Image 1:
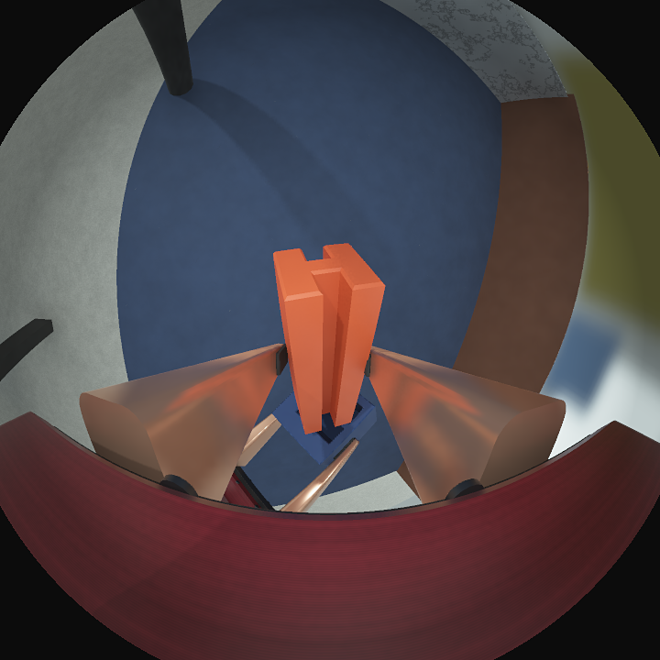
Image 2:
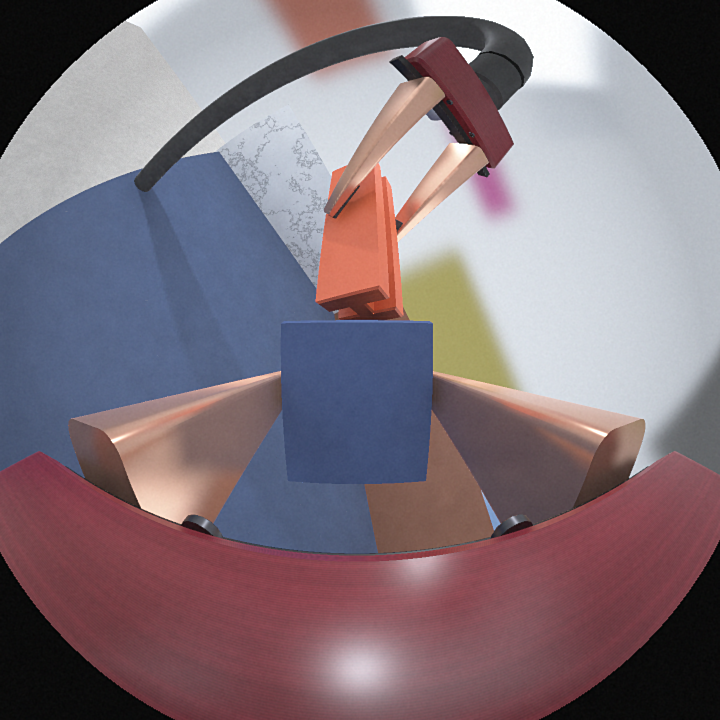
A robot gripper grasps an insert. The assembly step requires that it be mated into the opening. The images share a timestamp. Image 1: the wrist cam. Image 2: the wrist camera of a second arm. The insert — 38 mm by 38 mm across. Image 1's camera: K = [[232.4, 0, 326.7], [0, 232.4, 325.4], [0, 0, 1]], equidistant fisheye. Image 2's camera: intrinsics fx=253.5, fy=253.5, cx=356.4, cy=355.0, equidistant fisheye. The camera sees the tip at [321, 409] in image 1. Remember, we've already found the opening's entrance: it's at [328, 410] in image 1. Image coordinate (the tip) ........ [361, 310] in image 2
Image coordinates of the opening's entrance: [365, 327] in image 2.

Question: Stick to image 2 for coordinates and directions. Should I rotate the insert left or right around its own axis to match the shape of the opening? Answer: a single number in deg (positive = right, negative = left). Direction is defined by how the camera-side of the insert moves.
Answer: +27
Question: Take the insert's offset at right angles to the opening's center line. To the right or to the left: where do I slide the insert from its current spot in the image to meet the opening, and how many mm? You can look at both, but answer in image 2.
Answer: To the right, 1.9 mm
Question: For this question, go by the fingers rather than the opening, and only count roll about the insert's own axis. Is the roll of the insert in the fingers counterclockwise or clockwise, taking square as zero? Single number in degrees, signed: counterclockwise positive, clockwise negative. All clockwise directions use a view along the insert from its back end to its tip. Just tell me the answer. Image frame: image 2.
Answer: +17
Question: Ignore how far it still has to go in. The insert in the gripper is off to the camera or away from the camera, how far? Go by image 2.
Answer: To the camera, 3.6 mm.
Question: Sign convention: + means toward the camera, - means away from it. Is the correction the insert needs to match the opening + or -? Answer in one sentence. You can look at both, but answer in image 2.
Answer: The correction is -.
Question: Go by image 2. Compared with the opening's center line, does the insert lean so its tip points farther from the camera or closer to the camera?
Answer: Closer
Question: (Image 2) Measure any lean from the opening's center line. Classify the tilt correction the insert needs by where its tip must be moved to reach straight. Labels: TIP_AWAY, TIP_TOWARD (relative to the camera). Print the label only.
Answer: TIP_AWAY
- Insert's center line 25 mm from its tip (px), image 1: [321, 395]
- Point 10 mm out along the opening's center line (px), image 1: [326, 407]
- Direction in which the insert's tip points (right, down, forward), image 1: [-0.02, 0.71, 0.70]
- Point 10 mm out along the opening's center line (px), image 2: [365, 310]
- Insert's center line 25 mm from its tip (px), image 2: [362, 274]
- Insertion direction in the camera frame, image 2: [0.00, 1.00, 0.02]
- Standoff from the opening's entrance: 9.6 mm
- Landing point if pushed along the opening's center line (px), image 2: [361, 327]
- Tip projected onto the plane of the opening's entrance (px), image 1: [324, 411]
